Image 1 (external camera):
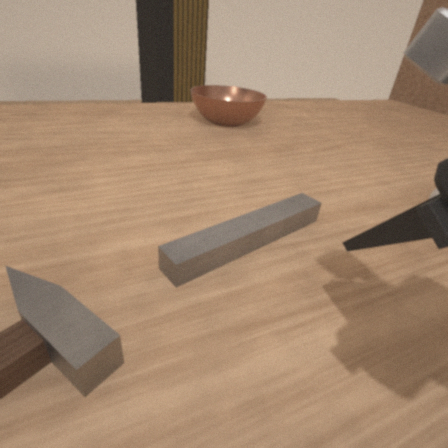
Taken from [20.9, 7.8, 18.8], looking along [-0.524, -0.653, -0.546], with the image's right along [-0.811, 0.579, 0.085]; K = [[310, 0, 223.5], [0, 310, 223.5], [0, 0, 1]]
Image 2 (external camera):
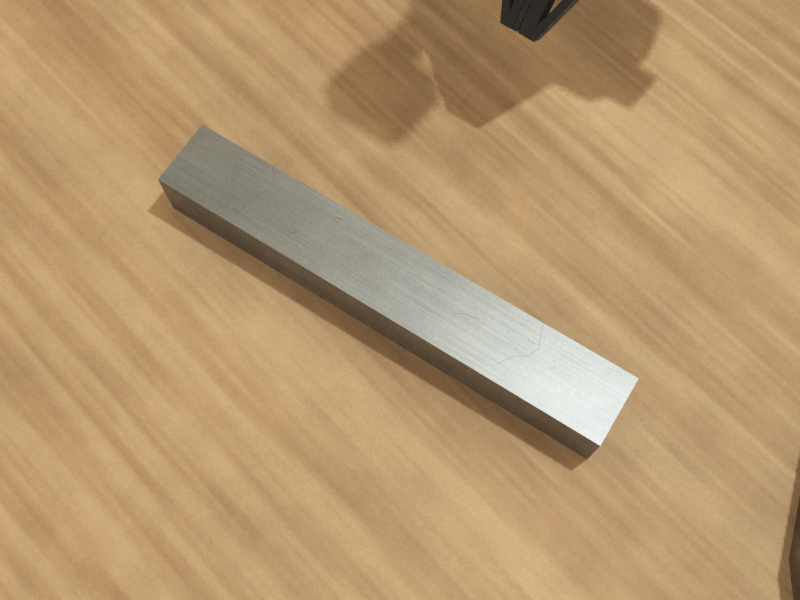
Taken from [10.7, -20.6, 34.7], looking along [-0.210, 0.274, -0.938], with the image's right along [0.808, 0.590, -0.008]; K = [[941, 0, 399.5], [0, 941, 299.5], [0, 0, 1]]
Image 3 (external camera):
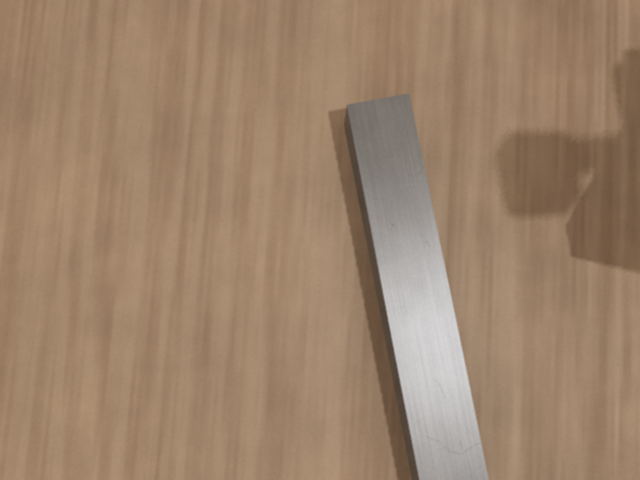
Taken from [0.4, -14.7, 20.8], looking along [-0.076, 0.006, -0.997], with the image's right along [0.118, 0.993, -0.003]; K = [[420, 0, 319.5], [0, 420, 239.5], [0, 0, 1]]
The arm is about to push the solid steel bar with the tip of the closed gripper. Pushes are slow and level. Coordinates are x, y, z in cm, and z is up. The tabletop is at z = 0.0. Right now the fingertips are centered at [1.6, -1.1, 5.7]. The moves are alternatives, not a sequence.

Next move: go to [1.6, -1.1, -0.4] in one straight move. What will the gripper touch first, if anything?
The table

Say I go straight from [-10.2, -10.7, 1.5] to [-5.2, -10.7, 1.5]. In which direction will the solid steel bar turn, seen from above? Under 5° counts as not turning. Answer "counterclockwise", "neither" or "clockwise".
neither
